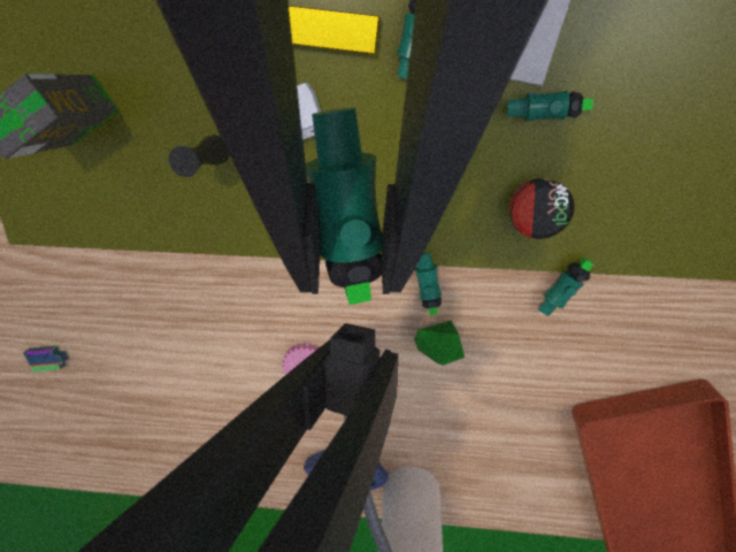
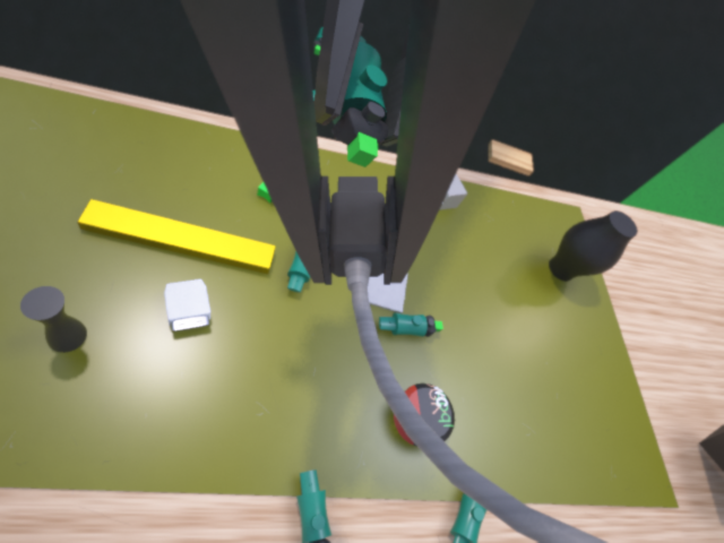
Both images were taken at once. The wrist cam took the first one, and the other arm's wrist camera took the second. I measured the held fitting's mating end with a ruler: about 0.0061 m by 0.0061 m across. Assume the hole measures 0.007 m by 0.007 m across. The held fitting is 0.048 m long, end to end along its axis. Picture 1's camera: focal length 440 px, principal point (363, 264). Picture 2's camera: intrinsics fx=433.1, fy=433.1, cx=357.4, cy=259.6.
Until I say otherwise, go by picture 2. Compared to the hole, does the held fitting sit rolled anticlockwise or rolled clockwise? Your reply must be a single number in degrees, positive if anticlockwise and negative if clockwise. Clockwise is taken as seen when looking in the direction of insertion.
34
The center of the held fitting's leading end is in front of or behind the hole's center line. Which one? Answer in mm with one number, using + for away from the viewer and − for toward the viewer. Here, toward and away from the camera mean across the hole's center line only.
-0.1
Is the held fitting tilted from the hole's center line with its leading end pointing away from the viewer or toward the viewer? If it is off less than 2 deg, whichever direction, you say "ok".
Away
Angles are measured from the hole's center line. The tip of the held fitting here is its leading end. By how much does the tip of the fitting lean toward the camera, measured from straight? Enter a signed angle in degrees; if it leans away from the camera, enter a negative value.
-10°
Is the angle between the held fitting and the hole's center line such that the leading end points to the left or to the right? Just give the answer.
Right
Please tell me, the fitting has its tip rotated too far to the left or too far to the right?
Too far to the right.
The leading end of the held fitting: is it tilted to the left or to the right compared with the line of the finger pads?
Right
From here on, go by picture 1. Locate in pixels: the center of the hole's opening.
(353, 333)
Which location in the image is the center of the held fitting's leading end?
(358, 297)
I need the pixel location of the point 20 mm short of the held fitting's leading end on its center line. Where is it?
(349, 229)
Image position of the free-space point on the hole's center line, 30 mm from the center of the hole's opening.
(354, 228)
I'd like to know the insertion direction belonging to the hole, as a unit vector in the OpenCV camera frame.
[-0.02, 0.94, 0.35]
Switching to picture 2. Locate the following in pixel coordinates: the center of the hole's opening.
(357, 188)
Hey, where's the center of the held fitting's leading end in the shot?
(362, 159)
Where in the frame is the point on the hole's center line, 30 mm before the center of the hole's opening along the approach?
(357, 116)
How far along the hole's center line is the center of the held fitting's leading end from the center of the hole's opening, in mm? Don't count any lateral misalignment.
11.2 mm
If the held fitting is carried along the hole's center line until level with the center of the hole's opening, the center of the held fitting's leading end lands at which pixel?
(363, 188)
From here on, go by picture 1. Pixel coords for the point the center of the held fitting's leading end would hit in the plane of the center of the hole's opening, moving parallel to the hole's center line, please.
(357, 334)
